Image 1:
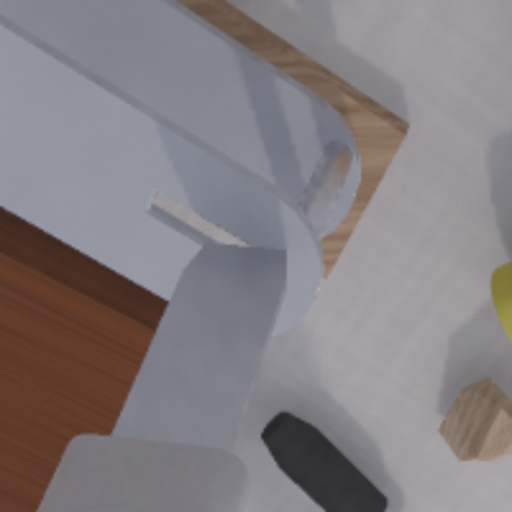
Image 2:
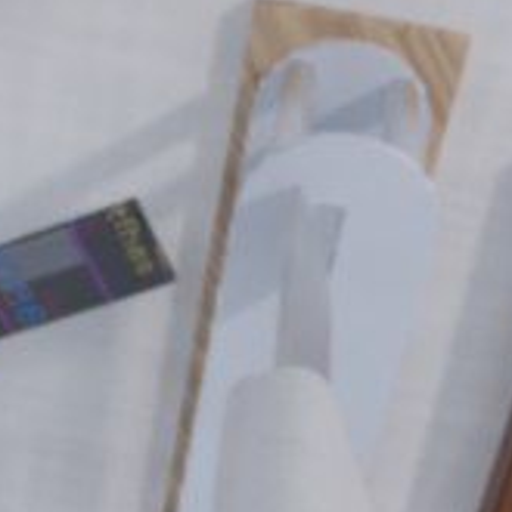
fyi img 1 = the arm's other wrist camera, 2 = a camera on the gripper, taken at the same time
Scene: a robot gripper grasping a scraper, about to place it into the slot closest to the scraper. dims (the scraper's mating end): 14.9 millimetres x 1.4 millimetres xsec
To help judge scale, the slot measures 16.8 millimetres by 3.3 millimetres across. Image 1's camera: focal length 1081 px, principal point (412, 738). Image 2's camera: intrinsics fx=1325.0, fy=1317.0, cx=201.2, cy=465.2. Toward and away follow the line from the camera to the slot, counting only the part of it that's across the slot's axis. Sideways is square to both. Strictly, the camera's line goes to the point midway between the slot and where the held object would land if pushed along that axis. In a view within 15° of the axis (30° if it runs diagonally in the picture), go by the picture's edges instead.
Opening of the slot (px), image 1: (206, 233)
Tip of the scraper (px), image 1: (247, 248)
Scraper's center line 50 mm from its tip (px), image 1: (158, 478)
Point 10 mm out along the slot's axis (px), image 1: (186, 270)
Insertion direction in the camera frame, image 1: [0.17, -0.80, 0.58]
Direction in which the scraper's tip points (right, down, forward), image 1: [0.13, -0.82, 0.56]
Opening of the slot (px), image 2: (315, 266)
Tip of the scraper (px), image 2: (311, 225)
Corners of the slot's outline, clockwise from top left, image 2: (316, 207), (342, 212), (314, 322), (290, 317)
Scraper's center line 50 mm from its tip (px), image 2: (299, 468)
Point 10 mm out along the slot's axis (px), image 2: (313, 309)
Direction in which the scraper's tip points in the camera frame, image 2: [0.09, -0.61, 0.79]
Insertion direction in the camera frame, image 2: [0.09, -0.65, 0.76]
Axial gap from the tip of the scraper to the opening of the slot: 0.4 mm
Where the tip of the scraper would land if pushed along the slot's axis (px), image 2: (311, 224)
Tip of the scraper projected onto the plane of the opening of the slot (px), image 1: (247, 246)
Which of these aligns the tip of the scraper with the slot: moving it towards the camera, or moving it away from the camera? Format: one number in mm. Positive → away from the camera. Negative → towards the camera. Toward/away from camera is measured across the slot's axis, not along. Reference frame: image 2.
6.2
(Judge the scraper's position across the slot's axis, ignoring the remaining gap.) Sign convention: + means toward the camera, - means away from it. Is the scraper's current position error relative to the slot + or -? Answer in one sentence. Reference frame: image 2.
The error is +.
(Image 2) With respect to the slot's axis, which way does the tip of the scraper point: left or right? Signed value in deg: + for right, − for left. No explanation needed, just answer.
0
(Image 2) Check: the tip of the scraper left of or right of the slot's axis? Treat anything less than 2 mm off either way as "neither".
neither
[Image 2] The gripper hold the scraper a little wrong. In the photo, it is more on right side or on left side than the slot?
Left side
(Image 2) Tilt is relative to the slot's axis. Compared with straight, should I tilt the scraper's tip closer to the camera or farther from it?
Closer to the camera.
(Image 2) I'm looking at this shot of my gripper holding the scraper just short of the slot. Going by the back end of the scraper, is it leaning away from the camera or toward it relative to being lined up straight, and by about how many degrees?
Toward the camera, 3°
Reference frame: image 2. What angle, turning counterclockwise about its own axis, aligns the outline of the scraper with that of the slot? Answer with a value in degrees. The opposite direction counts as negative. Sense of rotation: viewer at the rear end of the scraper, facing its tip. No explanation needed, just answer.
-27
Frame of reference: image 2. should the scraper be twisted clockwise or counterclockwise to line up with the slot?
clockwise
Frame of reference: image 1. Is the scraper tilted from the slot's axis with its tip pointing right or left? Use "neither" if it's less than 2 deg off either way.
Left
